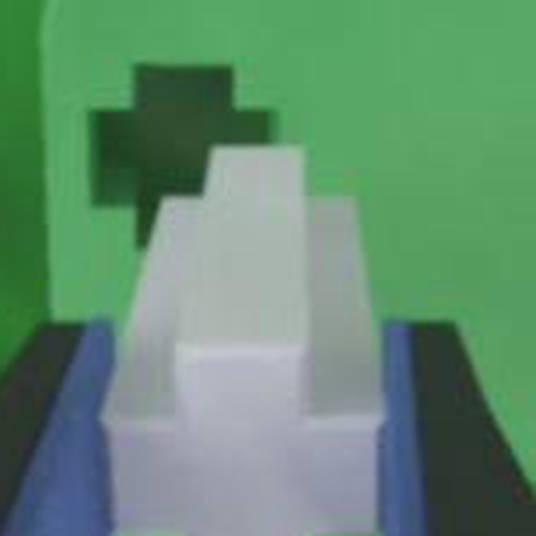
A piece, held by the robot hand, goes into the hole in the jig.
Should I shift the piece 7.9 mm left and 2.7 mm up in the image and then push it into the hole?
No. Tilt the piece's tail end 3° right, pivoting on its tip. Then make that move, and push it straight in.

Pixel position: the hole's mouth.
(184, 158)

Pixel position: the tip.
(259, 236)

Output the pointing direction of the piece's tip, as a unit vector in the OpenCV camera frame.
[-0.03, -0.32, 0.95]

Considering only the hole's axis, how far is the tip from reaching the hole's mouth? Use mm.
Hard to tell when looking along the axis: probably 7 to 28 mm. A look from the side would help.

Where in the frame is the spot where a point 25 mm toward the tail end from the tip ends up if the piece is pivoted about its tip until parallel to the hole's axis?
(271, 317)
